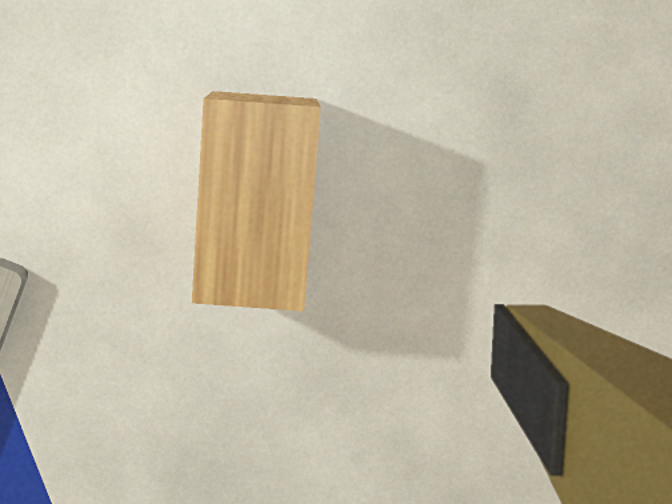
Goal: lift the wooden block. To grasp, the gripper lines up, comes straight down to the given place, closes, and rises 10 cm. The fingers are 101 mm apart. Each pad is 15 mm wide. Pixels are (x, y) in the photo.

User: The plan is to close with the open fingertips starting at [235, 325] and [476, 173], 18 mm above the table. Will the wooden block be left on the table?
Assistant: Yes.
